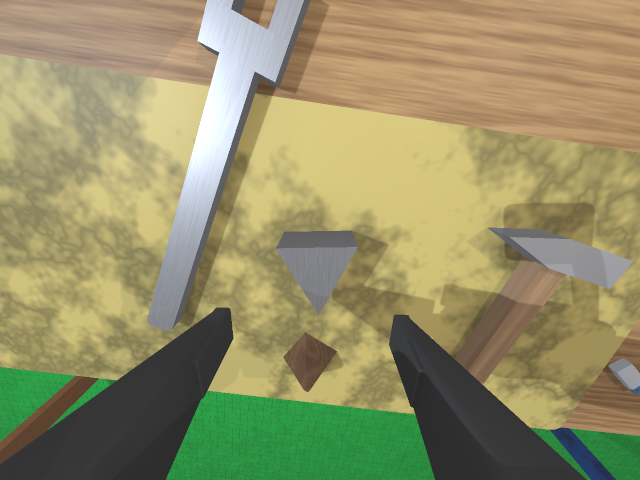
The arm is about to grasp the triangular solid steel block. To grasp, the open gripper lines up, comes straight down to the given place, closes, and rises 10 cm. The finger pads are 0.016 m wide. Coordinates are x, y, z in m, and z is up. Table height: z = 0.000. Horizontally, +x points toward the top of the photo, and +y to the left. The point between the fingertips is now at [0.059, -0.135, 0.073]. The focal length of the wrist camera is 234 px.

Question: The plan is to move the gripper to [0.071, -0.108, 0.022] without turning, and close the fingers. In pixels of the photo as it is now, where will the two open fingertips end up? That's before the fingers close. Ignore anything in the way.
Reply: [218, 259] and [333, 264]

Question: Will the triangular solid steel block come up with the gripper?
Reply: No.

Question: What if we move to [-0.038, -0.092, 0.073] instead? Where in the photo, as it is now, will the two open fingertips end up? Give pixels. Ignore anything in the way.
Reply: [184, 448] and [308, 453]

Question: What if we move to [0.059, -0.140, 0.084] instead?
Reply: [233, 341] and [408, 348]
